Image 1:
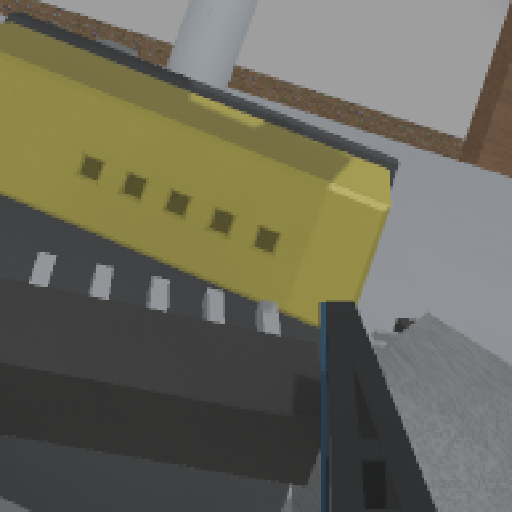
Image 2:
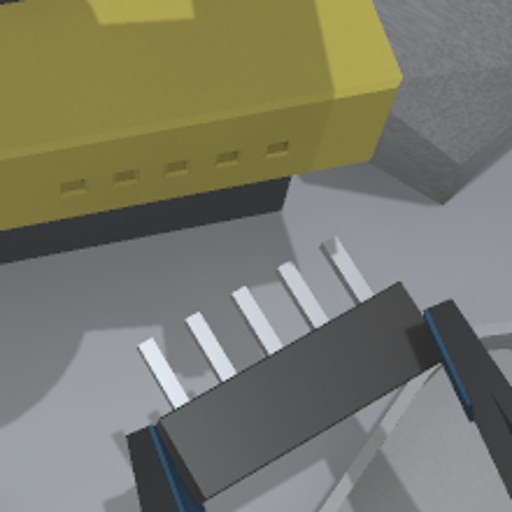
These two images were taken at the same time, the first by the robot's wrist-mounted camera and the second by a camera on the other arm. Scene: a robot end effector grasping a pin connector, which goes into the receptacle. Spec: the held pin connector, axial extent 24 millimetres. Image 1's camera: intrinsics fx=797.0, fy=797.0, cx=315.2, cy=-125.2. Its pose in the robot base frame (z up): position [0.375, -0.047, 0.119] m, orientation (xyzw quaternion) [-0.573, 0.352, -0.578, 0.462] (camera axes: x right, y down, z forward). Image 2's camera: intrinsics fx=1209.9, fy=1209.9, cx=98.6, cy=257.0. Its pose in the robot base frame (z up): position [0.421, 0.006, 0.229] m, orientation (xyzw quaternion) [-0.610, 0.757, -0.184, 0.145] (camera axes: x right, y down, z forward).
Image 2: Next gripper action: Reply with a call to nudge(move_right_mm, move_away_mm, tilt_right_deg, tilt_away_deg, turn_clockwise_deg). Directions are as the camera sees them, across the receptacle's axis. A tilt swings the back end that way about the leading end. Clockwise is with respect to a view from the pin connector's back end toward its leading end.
nudge(-3.4, -5.1, -15, -15, 1)
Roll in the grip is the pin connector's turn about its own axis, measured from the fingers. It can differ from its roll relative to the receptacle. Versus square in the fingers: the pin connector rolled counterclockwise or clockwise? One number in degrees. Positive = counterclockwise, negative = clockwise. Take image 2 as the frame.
-19
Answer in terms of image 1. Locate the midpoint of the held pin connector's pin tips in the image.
(158, 285)
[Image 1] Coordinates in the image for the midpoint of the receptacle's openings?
(176, 204)
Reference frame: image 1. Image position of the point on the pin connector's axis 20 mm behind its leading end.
(150, 398)
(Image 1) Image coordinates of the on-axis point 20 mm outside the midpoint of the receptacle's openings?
(140, 243)
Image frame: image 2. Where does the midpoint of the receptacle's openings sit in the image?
(177, 168)
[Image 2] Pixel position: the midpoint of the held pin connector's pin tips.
(237, 291)
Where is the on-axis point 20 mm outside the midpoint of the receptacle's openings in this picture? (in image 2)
(211, 284)
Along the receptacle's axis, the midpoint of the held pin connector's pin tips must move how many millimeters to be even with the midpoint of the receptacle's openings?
20.0 mm
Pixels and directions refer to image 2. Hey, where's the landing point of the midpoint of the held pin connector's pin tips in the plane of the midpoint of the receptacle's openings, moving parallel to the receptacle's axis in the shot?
(203, 177)
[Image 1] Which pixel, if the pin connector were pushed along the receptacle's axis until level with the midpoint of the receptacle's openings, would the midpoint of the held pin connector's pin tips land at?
(192, 239)
